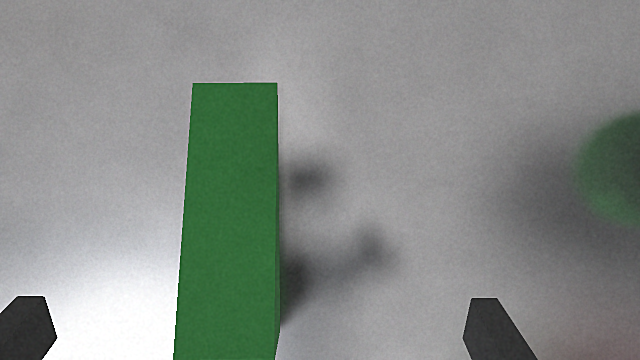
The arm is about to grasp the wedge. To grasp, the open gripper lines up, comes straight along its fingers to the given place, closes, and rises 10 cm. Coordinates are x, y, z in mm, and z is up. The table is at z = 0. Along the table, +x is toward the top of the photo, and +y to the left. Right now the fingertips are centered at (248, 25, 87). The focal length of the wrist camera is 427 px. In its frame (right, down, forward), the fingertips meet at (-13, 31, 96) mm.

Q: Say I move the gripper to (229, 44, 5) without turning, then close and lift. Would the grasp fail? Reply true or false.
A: false

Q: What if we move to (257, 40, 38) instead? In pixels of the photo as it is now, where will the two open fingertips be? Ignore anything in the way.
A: (93, 242) and (369, 244)

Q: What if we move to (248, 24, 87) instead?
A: (57, 318) and (471, 319)

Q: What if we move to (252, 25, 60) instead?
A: (109, 270) and (431, 272)

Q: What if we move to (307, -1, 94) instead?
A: (157, 42) and (596, 51)
